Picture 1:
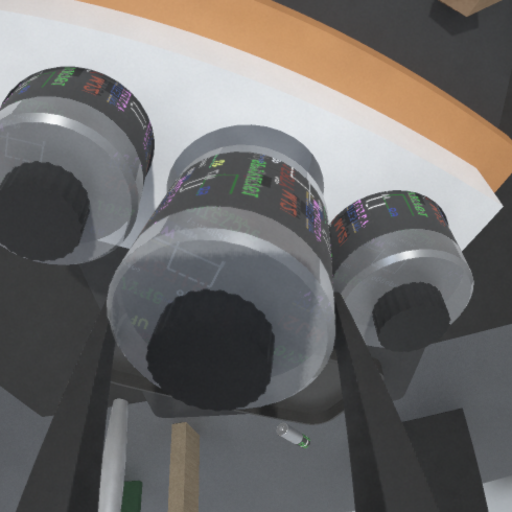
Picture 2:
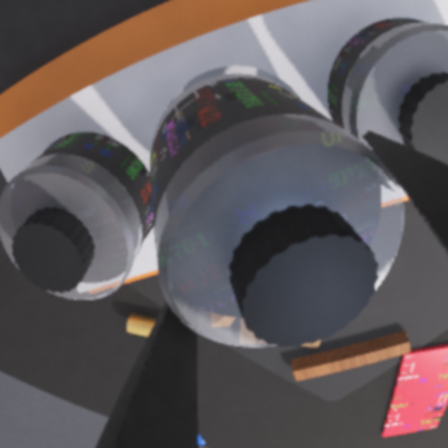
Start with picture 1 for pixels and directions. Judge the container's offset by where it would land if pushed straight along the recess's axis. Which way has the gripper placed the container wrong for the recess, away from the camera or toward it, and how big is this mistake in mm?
Away from the camera, 1.0 mm.
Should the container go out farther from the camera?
No
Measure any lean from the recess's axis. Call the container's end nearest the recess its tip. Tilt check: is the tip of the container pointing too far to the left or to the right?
right
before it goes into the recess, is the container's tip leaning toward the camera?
no
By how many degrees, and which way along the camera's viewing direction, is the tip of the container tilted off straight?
13° away from the camera
